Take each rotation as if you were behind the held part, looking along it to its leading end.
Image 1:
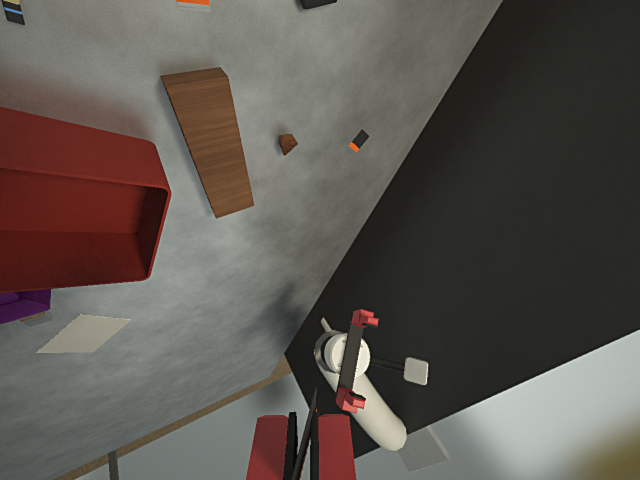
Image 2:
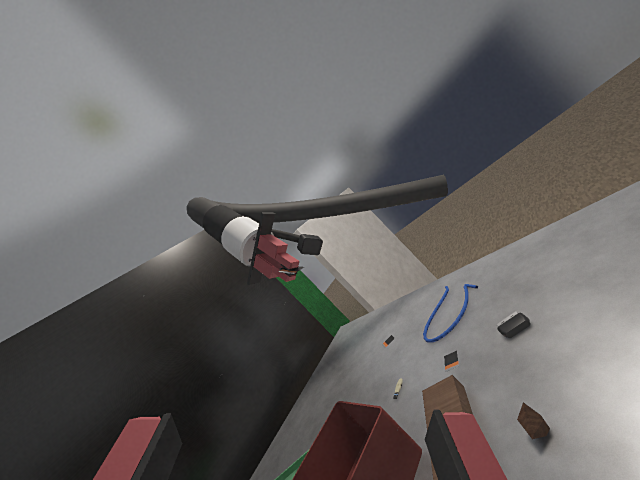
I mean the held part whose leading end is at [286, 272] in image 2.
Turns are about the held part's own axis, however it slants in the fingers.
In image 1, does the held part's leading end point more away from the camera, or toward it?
Away

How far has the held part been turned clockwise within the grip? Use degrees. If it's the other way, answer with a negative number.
16.1
